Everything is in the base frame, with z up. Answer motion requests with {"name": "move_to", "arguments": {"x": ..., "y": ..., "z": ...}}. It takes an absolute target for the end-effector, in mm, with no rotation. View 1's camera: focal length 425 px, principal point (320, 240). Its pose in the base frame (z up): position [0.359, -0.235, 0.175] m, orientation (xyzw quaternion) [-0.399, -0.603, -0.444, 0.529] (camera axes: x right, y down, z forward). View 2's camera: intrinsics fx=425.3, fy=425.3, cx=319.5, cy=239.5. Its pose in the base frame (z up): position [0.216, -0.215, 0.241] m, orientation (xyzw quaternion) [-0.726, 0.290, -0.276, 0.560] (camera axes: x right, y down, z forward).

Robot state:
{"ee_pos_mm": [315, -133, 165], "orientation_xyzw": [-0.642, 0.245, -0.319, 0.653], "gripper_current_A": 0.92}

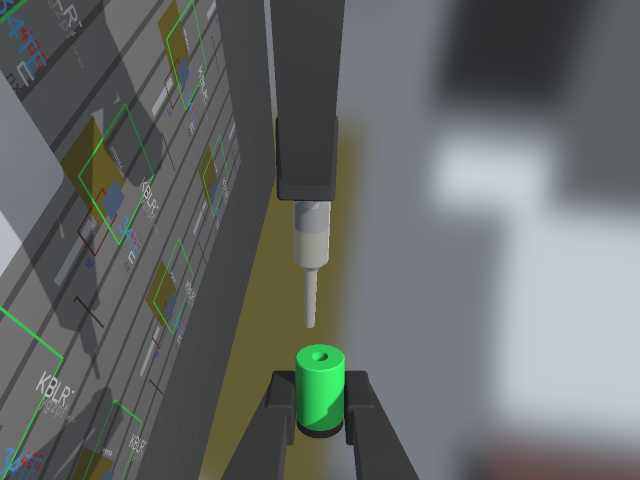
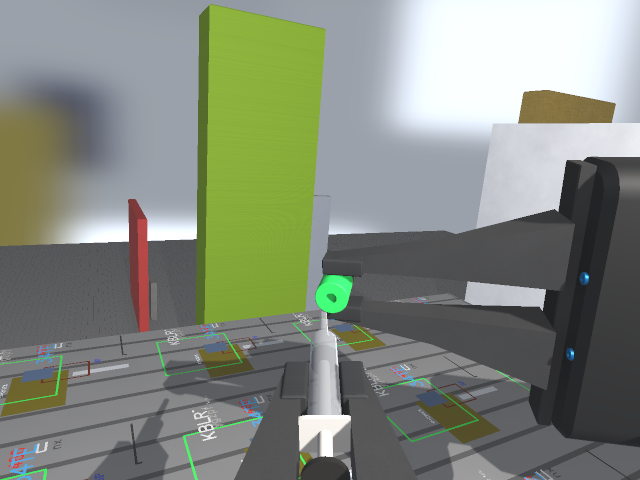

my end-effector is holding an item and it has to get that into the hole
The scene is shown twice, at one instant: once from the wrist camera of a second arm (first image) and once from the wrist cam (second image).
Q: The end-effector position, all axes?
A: [315, -133, 165]
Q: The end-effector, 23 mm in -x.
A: {"name": "move_to", "arguments": {"x": 292, "y": -133, "z": 165}}
